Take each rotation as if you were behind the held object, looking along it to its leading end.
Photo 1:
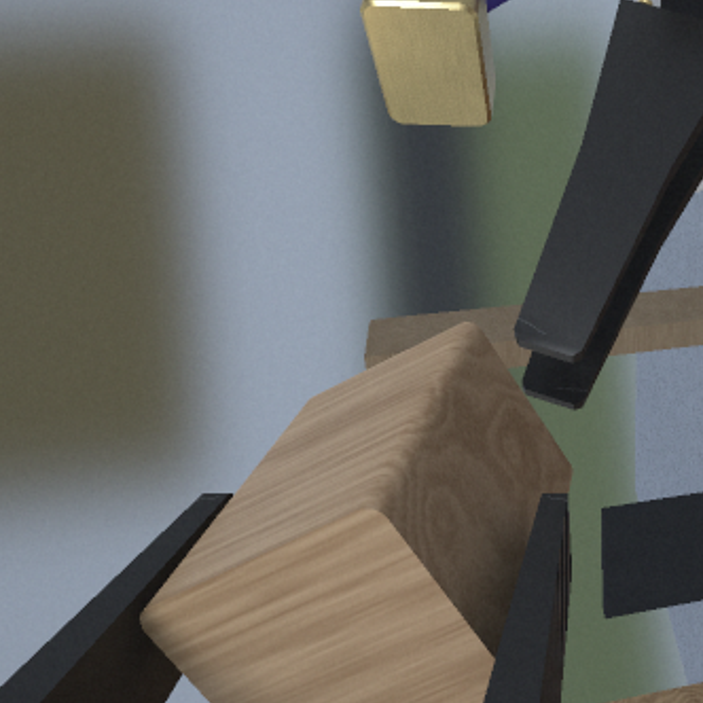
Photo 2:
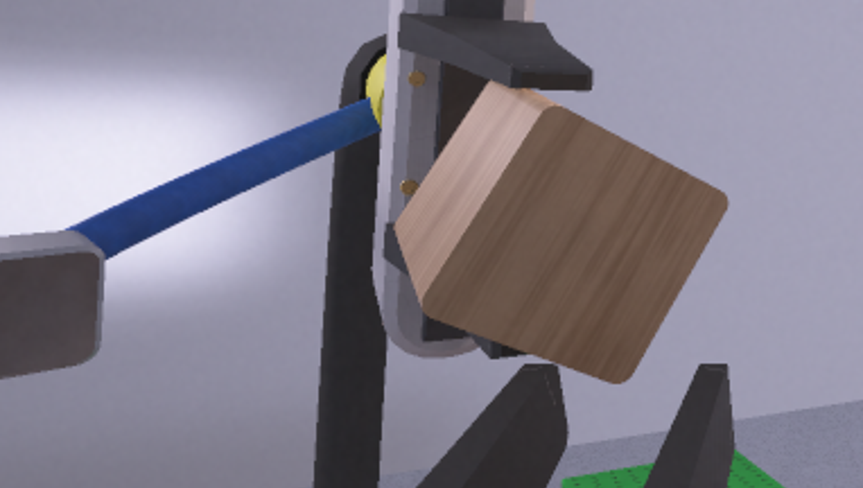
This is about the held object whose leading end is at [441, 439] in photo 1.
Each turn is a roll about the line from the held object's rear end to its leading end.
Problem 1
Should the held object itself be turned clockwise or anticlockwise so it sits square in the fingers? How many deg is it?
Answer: 28 deg clockwise

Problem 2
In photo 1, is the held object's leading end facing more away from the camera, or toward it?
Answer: away

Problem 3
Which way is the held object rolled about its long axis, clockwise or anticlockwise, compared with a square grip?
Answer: anticlockwise
